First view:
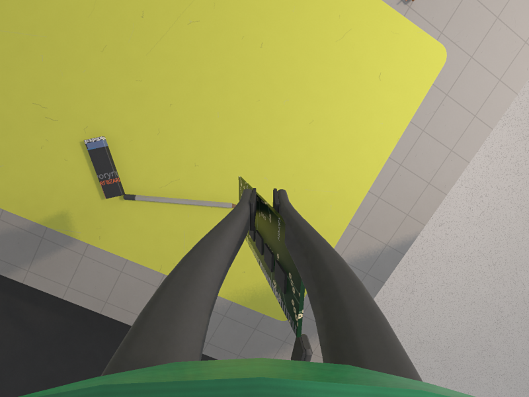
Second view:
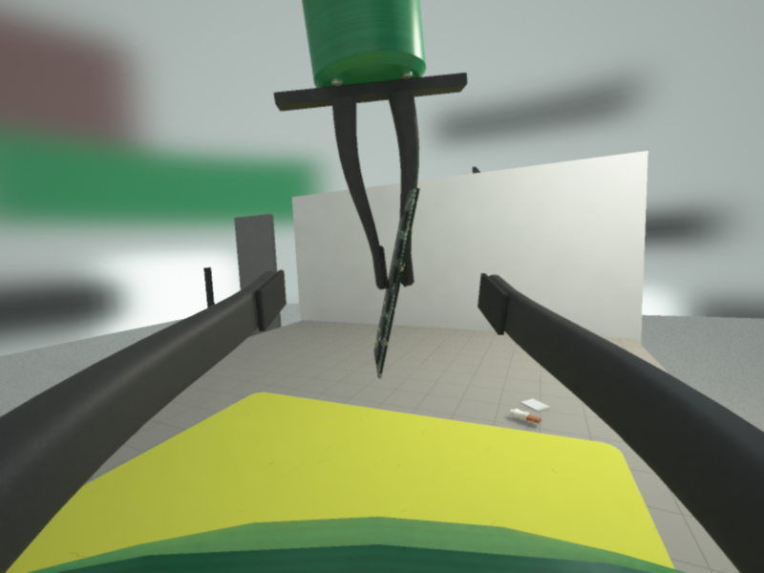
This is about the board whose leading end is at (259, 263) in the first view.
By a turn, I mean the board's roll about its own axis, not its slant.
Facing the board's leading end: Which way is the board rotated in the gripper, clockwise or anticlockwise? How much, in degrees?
18.1° clockwise

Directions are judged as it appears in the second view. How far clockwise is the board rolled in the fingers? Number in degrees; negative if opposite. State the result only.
18.1

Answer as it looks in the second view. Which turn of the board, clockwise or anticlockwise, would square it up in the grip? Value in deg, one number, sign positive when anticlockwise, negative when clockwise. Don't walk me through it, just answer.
18.1
